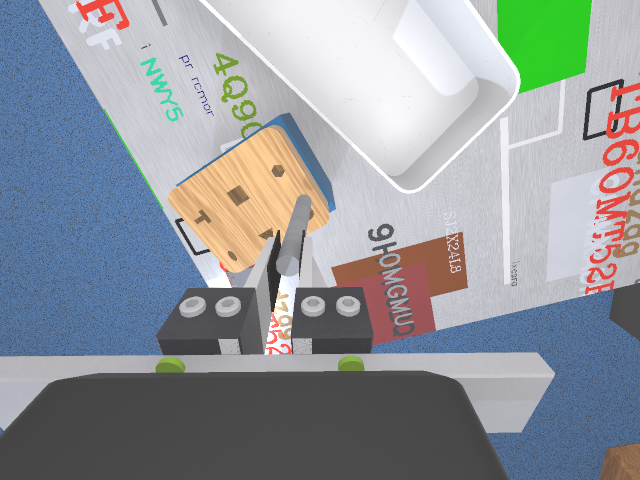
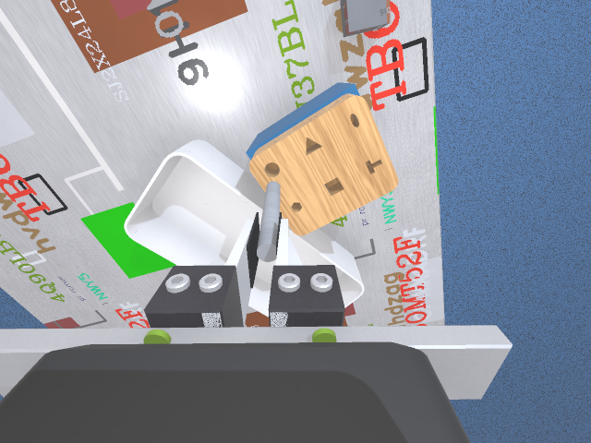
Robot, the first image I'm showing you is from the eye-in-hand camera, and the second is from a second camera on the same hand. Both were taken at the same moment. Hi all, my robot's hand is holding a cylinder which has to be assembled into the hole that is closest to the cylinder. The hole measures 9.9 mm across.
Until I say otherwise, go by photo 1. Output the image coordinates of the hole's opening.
(306, 213)
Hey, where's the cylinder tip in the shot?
(304, 201)
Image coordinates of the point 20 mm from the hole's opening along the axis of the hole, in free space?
(304, 225)
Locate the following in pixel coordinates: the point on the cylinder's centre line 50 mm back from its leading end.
(295, 237)
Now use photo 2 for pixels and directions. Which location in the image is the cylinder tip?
(273, 187)
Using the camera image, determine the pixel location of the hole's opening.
(272, 169)
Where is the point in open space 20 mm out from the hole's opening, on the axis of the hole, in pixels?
(269, 180)
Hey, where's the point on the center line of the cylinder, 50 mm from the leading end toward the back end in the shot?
(270, 223)
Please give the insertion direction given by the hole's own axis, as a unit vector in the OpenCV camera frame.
[-0.01, -0.49, 0.87]
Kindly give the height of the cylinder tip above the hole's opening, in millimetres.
6.4 mm
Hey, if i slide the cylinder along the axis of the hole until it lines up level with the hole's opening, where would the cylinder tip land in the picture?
(273, 184)
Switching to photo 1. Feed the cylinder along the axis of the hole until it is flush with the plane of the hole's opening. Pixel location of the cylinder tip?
(304, 198)
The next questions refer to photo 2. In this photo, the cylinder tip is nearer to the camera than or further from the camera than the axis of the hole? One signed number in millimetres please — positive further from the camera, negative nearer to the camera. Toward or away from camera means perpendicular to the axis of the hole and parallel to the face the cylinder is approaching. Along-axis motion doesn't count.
9.7
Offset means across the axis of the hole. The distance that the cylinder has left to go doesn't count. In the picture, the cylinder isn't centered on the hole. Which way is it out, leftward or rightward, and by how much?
Rightward, 3.1 mm
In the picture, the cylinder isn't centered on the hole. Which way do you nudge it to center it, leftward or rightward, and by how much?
Leftward, 3.1 mm
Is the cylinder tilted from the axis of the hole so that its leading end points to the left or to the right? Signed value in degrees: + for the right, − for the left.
-2
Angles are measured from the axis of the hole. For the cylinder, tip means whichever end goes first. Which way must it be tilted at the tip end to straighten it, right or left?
right
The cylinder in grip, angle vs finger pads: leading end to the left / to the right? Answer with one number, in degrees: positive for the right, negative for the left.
-2
